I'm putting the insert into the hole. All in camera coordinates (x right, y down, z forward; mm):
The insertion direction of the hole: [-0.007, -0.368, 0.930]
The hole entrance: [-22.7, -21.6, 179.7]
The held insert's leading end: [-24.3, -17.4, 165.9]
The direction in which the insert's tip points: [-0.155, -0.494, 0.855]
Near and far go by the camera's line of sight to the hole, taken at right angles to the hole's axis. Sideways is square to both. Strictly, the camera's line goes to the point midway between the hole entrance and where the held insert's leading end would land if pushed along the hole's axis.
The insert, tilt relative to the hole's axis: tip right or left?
Left
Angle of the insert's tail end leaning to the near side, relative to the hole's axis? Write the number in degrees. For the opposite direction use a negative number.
-3.8
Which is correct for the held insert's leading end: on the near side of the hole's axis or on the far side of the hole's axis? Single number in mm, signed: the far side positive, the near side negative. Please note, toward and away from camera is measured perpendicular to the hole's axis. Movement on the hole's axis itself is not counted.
0
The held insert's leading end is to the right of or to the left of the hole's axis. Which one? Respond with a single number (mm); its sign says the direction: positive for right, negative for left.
-2
